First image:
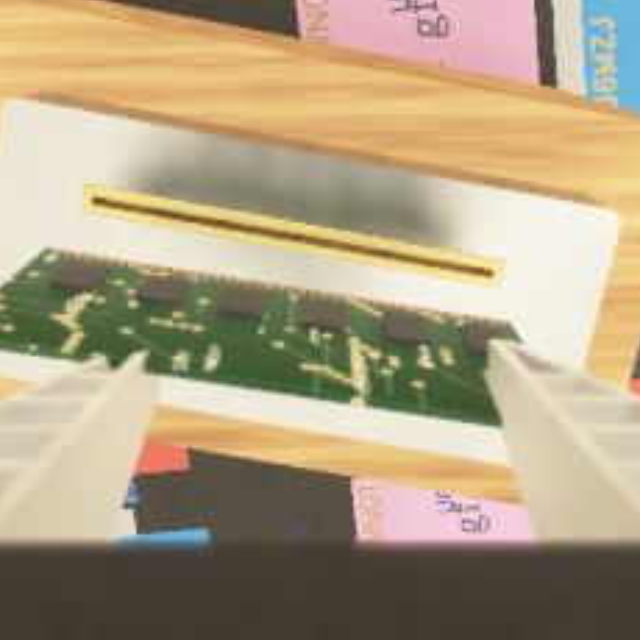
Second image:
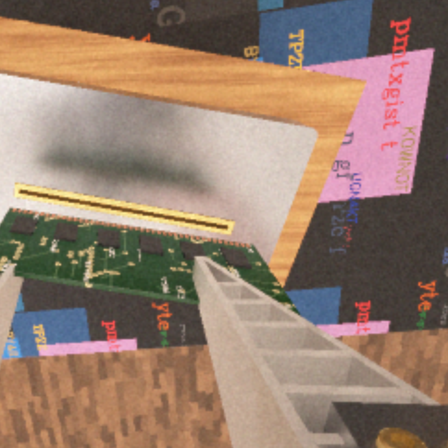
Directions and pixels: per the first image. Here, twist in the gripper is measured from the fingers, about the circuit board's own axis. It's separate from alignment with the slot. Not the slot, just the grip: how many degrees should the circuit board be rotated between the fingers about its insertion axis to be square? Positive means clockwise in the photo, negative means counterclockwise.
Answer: -9°
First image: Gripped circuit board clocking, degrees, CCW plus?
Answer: -9°
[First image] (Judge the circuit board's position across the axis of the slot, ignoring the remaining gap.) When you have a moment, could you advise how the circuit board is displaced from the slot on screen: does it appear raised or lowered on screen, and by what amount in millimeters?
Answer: Lowered, 3.1 mm
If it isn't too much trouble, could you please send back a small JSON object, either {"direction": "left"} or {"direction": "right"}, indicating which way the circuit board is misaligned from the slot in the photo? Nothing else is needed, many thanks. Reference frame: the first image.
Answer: {"direction": "left"}
